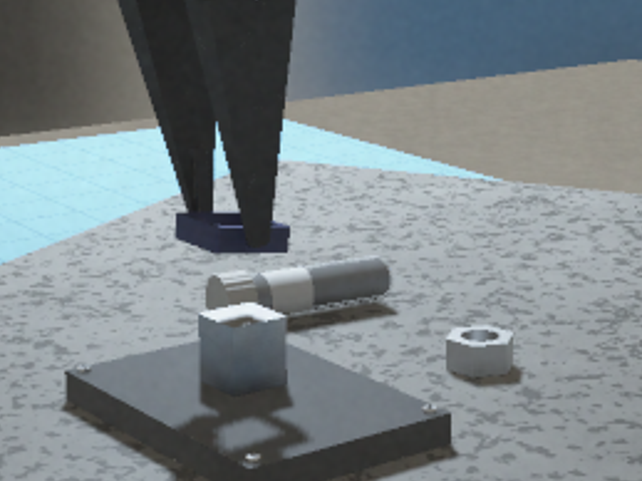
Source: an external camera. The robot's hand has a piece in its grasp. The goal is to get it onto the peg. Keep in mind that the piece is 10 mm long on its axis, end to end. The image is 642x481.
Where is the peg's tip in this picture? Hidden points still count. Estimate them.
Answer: (242, 314)
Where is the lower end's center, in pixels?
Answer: (230, 245)
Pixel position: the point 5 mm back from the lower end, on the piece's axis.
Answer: (232, 232)
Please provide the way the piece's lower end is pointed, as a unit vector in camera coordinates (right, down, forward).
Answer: [-0.10, 0.99, 0.11]
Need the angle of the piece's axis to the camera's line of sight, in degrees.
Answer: 80 deg
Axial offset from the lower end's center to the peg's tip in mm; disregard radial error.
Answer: 26.7 mm
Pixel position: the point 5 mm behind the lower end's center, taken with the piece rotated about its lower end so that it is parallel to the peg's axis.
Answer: (230, 232)
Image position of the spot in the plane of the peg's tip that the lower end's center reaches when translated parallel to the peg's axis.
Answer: (232, 313)
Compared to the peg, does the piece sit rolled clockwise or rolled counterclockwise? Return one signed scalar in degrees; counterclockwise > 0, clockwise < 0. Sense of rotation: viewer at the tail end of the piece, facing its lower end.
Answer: -1
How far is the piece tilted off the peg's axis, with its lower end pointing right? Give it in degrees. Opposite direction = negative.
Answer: -6
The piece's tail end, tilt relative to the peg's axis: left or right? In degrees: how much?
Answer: Right, 6 deg
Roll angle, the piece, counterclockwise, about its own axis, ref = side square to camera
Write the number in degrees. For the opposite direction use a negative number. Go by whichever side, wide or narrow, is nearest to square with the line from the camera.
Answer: 33
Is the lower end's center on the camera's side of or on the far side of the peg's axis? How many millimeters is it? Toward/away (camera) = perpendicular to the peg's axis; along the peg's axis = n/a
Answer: Can't tell exactly from this view: somewhere between 6.0 mm to the camera's side and 8.0 mm to the far side. A closer look or another angle would help.
